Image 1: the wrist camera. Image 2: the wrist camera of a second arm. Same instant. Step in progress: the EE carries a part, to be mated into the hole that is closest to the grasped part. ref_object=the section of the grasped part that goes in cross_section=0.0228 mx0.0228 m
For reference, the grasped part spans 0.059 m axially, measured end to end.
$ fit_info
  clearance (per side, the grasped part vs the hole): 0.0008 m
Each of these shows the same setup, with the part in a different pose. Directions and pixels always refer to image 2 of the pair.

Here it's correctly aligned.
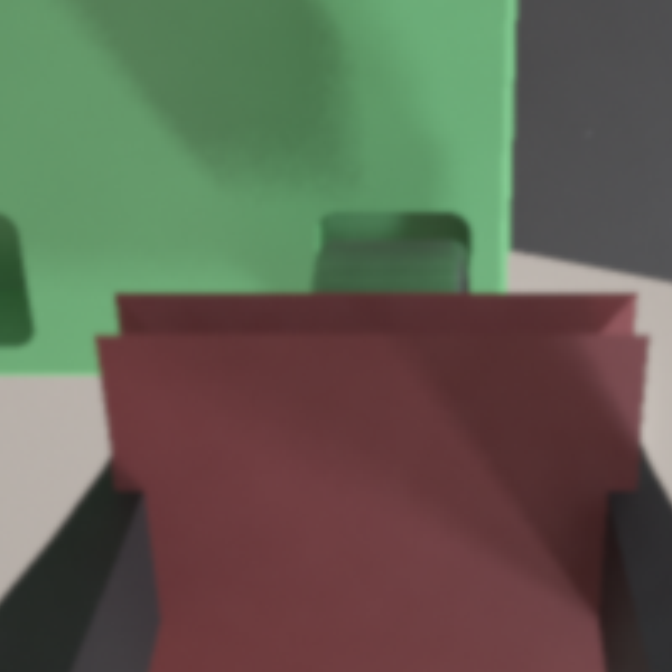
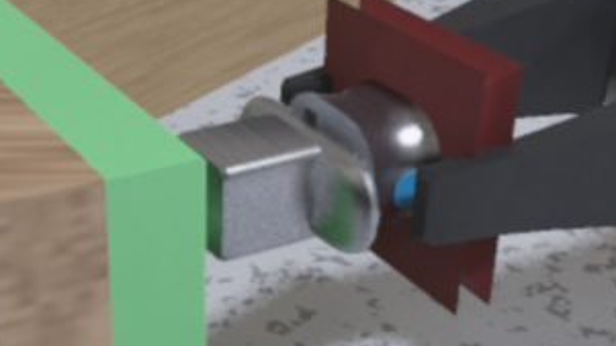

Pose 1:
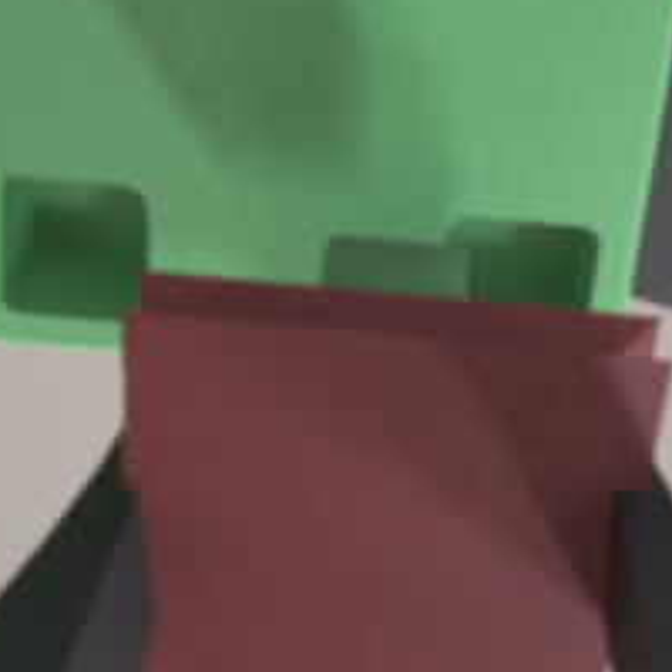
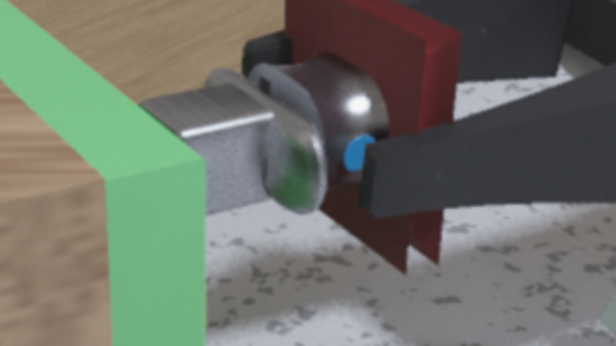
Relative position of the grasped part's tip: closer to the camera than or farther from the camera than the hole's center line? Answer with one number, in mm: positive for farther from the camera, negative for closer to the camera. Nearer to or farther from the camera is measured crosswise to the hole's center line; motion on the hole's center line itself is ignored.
17

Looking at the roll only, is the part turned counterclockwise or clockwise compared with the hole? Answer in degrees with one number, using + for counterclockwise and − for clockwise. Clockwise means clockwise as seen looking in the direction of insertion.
-0.7

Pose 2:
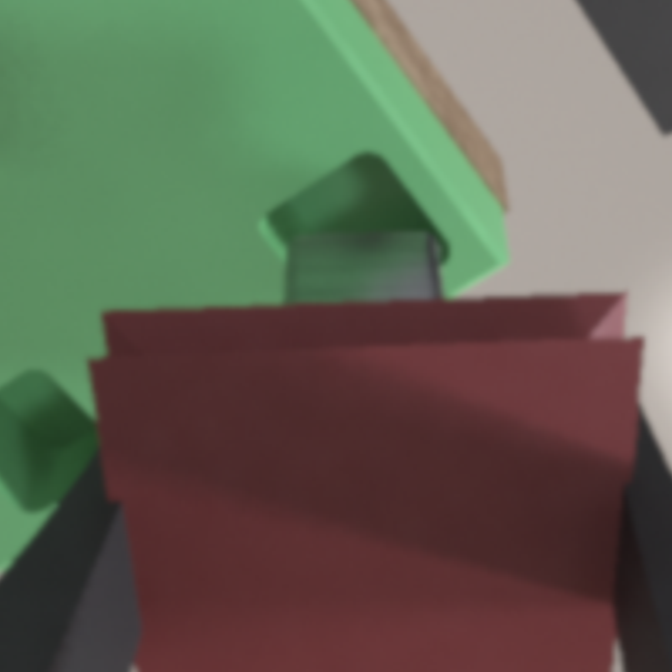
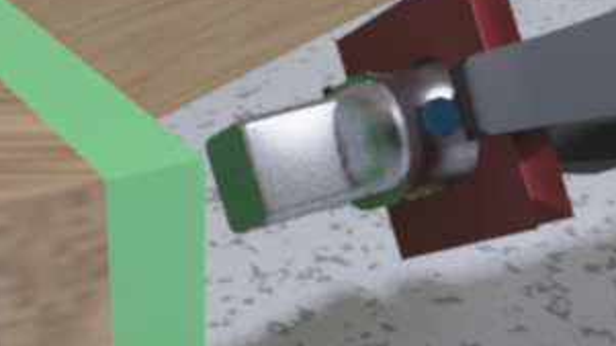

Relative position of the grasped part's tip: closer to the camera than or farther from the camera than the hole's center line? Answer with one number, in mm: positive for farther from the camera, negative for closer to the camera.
-1

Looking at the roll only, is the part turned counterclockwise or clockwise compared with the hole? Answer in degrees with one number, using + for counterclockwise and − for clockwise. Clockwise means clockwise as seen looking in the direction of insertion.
-34.4

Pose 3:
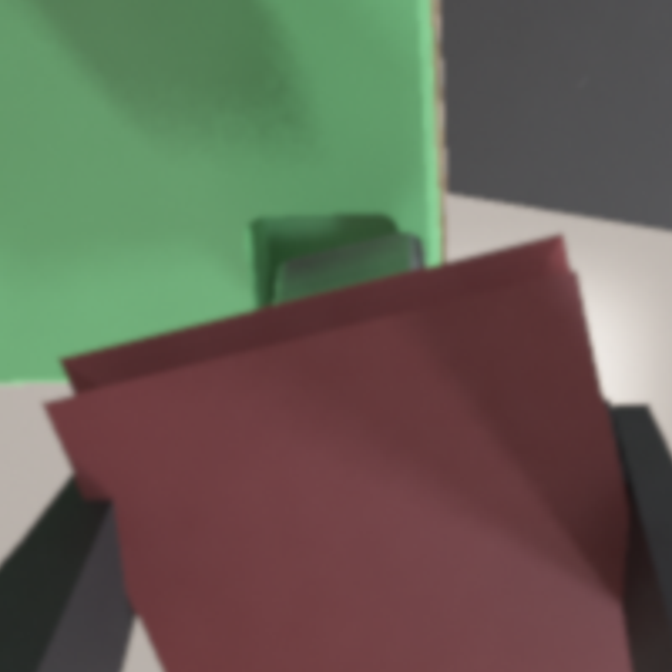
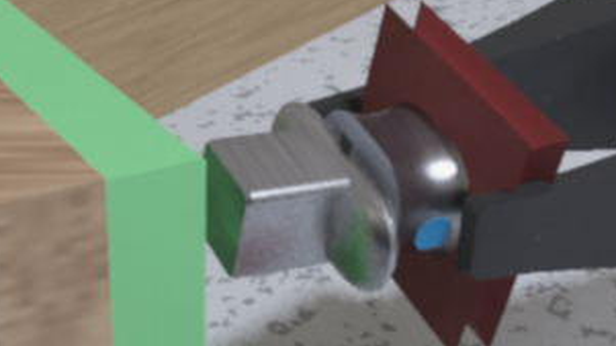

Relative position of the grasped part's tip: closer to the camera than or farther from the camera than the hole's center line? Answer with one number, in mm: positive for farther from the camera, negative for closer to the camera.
-6

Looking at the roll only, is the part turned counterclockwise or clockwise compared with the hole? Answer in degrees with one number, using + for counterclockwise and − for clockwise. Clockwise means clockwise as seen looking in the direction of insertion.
11.3
